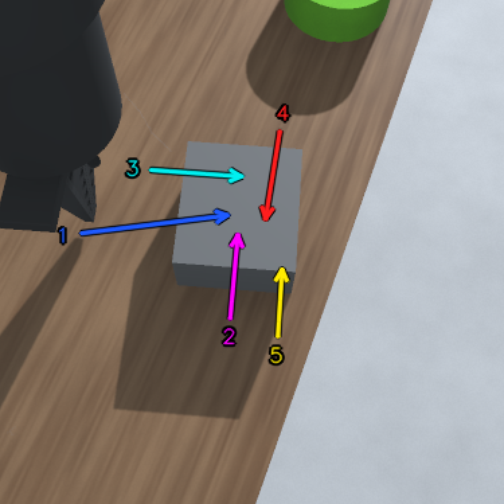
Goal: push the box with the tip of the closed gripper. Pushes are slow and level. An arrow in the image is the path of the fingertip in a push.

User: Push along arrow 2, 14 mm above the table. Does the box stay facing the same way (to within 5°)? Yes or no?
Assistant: Yes
